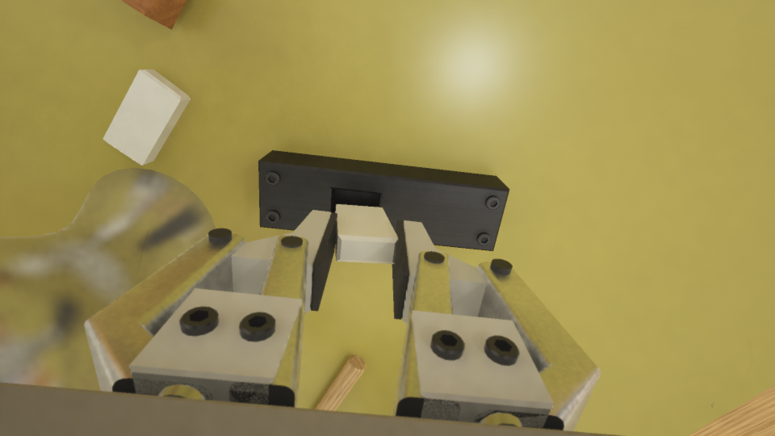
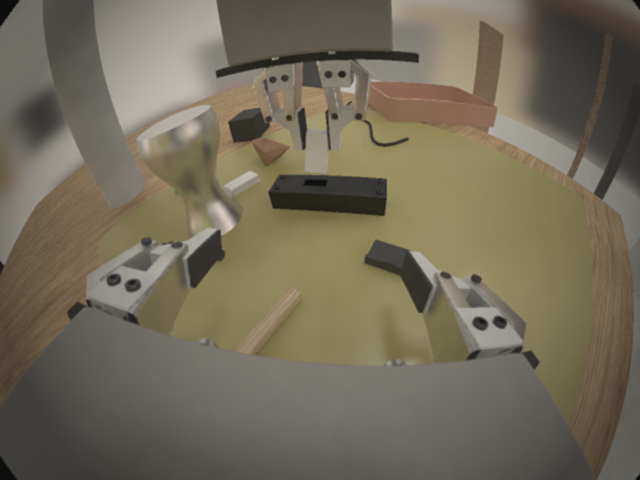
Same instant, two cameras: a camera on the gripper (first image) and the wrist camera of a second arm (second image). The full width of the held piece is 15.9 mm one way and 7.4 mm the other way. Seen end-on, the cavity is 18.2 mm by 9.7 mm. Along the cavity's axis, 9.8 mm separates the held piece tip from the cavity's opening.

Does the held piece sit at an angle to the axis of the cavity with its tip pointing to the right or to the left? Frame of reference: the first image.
Left
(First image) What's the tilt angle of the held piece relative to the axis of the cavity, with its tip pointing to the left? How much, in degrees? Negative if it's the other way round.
7
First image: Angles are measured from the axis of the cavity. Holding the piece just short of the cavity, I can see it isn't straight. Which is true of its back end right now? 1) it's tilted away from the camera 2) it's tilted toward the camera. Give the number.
2
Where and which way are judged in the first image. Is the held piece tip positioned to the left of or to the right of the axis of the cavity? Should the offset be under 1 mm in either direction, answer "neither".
Right
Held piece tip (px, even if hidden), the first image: (358, 215)
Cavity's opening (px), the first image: (355, 204)
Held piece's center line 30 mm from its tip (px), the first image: (366, 246)
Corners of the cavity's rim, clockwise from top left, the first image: (331, 189), (380, 194), (377, 218), (329, 213)
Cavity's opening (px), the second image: (315, 182)
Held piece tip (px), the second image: (316, 171)
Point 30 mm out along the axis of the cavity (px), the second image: (310, 148)
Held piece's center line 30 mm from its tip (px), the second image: (318, 134)
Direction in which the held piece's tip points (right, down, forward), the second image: [-0.07, 0.75, 0.66]
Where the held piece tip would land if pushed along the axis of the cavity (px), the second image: (317, 182)
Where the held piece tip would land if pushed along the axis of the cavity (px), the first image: (360, 205)
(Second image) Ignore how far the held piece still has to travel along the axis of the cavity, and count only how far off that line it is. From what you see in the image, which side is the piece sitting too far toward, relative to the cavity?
The right
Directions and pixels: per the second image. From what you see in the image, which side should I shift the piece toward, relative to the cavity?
The left
